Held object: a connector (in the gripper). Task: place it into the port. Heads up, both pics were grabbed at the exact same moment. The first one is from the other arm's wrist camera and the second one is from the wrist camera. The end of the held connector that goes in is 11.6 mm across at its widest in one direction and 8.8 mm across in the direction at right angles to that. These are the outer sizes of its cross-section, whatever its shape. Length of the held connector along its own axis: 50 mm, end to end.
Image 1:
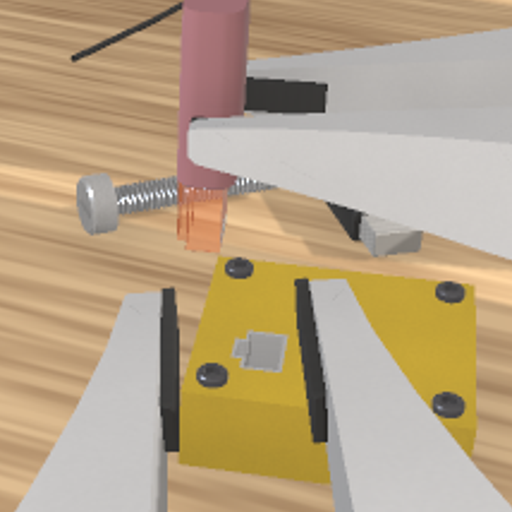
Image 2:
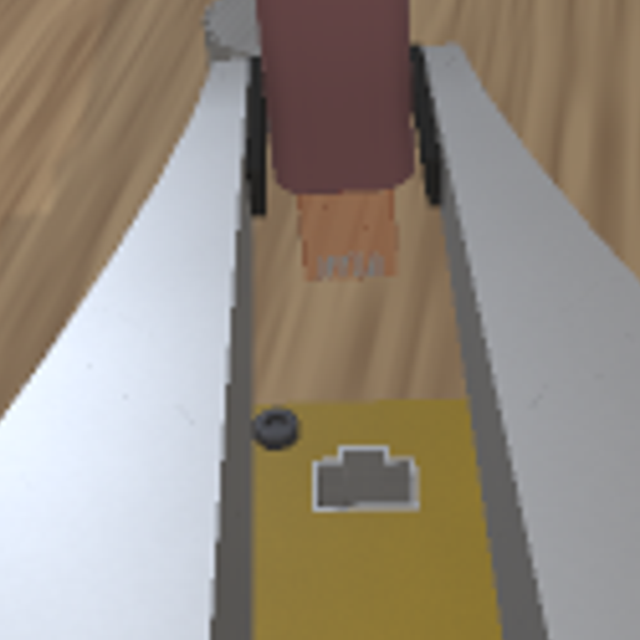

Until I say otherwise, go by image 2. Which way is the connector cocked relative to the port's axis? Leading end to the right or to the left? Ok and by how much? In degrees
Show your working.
Leading end at (350, 262)
30 mm back along its center line: (335, 61)
If it were straight, that would be at (335, 61)
The difference has a component of 0.0 px to the left
At about 8.68 px/mm, that's 0.0 / 8.68 = 0.0 mm
Its tail end leans asin(0.0 / 30) = 0° that way
Final answer: 0°
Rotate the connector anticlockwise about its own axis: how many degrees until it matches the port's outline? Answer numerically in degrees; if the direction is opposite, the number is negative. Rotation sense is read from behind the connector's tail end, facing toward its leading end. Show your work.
Across its leading end, its midline runs from (304, 265) to (396, 260)
Matched to the port, that would run from (304, 264) to (396, 260)
So it's rolled about 2° anticlockwise
Final answer: -2
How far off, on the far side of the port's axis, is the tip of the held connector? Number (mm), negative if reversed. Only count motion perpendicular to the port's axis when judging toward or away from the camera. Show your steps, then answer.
Image 2: leading end at (350, 262), port at (364, 484)
Image 1: leading end at (206, 237), port at (264, 351)
Let g be the gap along the axis, d the offset away from image 2's camera, and s the offset to the right in image 2
s ≈ 0.2 mm
In image 2 it looks 26.9 mm out along the axis: 0.66 g + 0.75 d = 26.9
In image 1 it looks -13.1 mm across the axis (right is positive): -1.0 d + 0.04 s = -13.1
Solving: g = 25.9 mm, d = 13.1 mm
Final answer: +13.1
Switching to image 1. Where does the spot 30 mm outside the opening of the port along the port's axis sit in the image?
(273, 225)
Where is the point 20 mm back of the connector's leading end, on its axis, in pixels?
(210, 146)
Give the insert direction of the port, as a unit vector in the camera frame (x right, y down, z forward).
[-0.01, 0.83, 0.56]
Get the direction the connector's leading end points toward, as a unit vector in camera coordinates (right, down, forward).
[-0.01, 0.83, 0.56]
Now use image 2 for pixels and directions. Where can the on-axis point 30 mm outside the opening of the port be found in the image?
(351, 307)
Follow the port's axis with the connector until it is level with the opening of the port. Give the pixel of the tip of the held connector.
(360, 409)
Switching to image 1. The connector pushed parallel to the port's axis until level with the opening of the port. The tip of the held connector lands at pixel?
(201, 344)
